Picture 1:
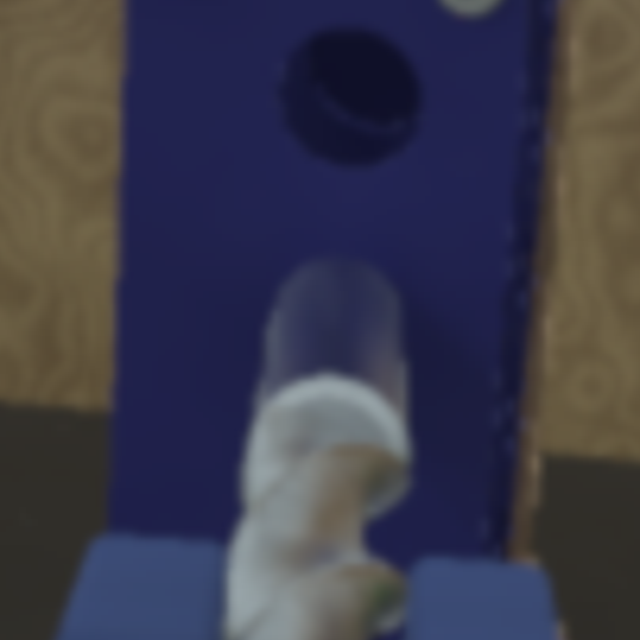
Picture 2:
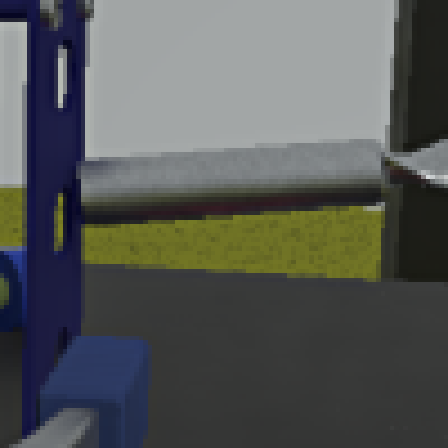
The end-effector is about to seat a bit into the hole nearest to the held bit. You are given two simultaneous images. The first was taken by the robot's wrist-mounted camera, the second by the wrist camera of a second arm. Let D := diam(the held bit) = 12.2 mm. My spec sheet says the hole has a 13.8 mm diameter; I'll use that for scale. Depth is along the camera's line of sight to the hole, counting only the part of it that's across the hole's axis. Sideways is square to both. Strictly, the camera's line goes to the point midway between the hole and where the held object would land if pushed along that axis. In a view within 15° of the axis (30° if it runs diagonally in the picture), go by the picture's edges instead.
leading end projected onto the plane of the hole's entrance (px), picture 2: (65, 193)
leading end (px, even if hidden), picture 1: (338, 318)
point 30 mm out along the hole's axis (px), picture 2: (231, 235)
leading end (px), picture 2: (76, 193)
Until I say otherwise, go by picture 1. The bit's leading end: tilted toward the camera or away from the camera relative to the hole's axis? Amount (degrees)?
away, 10°
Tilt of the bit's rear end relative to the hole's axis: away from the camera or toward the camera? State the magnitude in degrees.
toward, 10°
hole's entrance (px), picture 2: (64, 223)
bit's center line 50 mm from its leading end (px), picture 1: (329, 442)
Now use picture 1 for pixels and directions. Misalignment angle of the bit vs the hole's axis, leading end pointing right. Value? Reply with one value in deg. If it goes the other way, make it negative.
-5
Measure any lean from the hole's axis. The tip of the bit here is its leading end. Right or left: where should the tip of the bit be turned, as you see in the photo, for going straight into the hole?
right
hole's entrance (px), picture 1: (332, 365)
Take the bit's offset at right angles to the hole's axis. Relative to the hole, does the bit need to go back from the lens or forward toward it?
Back from the lens, 5.2 mm.
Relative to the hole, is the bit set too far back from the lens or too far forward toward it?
Too far forward toward the lens, 5.2 mm.
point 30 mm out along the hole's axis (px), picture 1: (273, 474)
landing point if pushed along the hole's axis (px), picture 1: (341, 312)
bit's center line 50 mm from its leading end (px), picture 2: (354, 173)
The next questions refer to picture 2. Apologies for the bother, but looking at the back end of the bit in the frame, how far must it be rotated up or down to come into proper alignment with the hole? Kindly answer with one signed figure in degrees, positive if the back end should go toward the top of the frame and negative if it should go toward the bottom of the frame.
-9°
